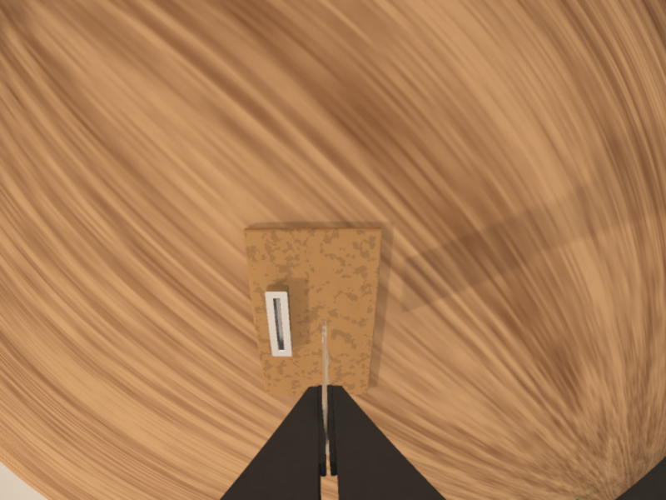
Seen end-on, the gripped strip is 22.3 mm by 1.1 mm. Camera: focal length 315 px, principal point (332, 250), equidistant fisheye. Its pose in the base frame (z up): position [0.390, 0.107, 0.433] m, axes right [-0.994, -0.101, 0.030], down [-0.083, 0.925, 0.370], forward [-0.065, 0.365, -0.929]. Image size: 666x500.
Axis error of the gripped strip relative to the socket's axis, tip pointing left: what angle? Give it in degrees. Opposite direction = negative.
-0.8
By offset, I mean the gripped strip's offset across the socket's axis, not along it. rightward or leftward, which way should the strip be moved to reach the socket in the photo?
leftward
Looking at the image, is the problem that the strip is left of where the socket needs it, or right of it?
It's right of it.
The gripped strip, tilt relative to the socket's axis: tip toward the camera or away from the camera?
away
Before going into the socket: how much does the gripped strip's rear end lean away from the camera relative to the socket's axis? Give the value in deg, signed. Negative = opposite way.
-1.5
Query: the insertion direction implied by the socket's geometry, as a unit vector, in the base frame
[0.00, 0.00, -1.00]
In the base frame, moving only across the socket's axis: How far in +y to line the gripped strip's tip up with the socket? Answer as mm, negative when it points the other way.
2
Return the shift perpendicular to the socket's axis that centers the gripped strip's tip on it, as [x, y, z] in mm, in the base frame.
[16.7, 1.6, 0.0]
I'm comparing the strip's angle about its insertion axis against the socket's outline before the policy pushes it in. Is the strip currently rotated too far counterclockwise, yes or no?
Yes.
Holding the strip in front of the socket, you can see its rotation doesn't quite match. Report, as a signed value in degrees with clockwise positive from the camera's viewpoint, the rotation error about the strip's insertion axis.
-2.3 degrees
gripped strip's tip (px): (325, 346)
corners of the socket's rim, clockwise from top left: (273, 299), (279, 299), (283, 350), (279, 350)
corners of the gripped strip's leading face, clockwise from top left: (322, 318), (326, 318), (328, 371), (325, 371)
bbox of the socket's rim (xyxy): [273, 299, 283, 350]
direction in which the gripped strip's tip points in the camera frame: [-0.02, -0.34, 0.94]
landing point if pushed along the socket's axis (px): (325, 326)
